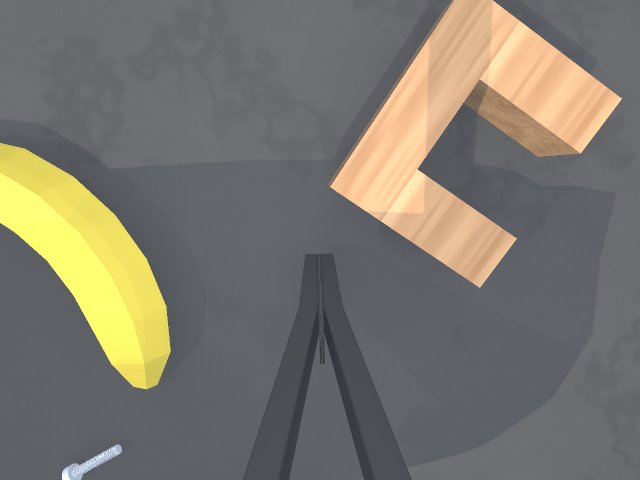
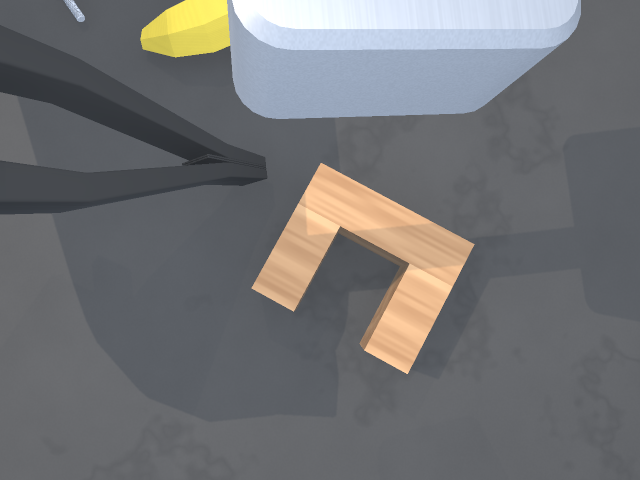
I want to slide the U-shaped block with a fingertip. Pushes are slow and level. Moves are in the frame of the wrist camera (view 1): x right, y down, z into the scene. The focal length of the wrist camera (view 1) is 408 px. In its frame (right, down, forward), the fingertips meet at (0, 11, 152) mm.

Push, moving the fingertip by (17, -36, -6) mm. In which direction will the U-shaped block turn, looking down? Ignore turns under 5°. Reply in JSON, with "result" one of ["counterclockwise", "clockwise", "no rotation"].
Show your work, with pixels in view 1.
The push goes from (319, 268) to (365, 170).
In view 1, it goes mostly up.
The center of mass is at (449, 139). Projected to the push's height, it's at (445, 140).
The push's line passes left of the center of mass.
Pushing up, left of the center of mass, turns it clockwise.
Answer: {"result": "clockwise"}
